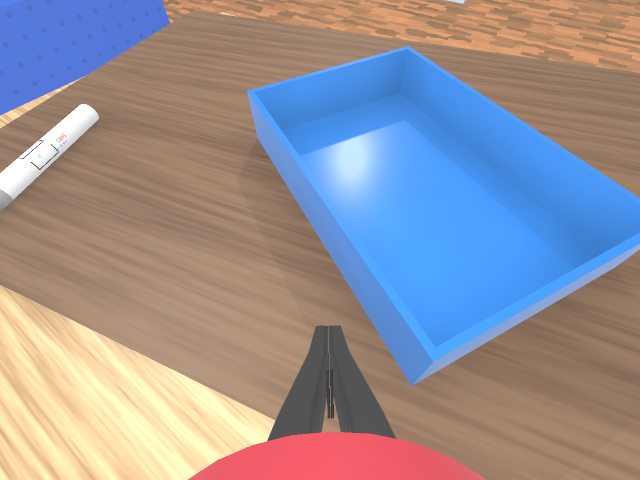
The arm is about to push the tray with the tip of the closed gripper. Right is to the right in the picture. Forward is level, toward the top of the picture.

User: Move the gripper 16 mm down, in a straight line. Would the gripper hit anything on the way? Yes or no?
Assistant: No

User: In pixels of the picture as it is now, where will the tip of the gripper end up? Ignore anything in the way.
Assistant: (329, 357)

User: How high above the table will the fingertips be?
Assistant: 17 mm

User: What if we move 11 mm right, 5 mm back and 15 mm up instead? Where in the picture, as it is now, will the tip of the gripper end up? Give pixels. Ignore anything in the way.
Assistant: (359, 347)

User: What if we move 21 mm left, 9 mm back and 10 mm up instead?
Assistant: (271, 362)
